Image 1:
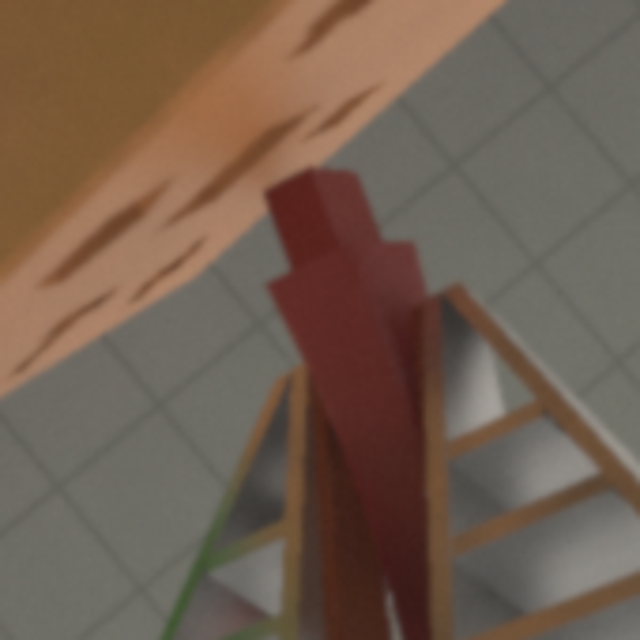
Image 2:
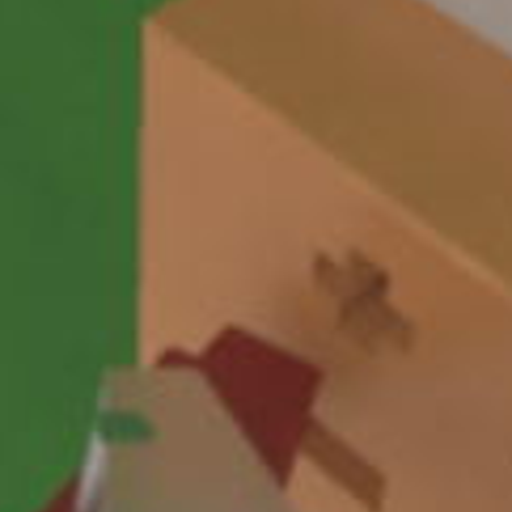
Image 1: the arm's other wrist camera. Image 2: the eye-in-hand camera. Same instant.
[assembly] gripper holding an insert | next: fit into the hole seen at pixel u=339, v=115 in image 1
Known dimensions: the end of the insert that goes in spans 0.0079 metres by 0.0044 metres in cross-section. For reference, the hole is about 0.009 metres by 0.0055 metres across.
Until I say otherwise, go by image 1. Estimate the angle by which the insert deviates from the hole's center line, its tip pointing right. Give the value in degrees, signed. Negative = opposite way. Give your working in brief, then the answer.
Tip at (309, 180)
20 mm back along its center line: (401, 425)
If it were straight, that would be at (477, 382)
The difference has a component of 83.2 px left
At about 13.39 px/mm, that's 83.2 / 13.39 = 6.2 mm
Its back end leans asin(6.2 / 20) = 18° that way, so its tip points right
Answer: 18
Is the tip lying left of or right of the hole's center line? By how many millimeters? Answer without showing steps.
4.7 mm left
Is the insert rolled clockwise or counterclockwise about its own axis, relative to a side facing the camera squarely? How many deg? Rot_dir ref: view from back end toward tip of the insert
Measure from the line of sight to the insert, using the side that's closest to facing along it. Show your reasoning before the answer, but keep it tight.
Across its tip, its midline runs from (285, 192) to (333, 167)
Square to the camera, that would run from (282, 190) to (337, 169)
So it's rolled about 25° counterclockwise
Answer: 25° counterclockwise
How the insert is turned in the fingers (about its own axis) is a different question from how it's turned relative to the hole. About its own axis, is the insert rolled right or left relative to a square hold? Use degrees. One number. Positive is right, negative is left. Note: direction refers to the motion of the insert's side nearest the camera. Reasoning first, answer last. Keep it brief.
Across its tip, its midline runs from (285, 192) to (333, 167)
Square in the fingers, that would run from (285, 192) to (333, 167)
So it's rolled about 0°
Answer: 0
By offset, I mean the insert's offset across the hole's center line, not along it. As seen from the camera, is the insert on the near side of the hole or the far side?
far
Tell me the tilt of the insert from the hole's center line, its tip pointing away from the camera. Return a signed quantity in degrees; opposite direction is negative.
10
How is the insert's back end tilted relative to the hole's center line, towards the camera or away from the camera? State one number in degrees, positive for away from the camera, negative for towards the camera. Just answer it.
-10
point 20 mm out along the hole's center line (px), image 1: (519, 332)
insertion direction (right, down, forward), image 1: [-0.63, -0.77, 0.05]
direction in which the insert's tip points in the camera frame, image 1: [-0.33, -0.93, 0.16]
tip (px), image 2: (270, 367)
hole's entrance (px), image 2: (336, 460)
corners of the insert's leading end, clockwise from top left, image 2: (229, 320), (327, 369), (312, 413), (216, 365)
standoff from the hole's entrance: 1.6 mm
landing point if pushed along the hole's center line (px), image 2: (286, 355)
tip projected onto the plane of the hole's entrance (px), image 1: (296, 164)
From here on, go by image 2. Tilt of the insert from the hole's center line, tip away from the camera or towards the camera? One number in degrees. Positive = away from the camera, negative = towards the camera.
19
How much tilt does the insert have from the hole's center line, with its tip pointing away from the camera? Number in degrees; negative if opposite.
19
